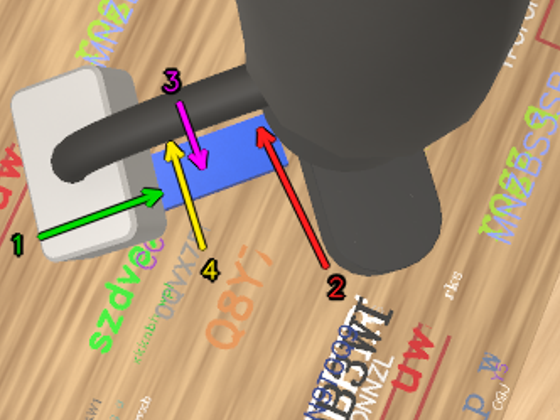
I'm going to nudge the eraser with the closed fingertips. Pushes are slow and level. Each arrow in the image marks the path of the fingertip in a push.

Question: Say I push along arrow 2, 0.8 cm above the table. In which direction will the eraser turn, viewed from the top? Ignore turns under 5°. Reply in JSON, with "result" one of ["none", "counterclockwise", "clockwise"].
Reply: {"result": "counterclockwise"}

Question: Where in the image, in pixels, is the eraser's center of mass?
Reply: (213, 162)
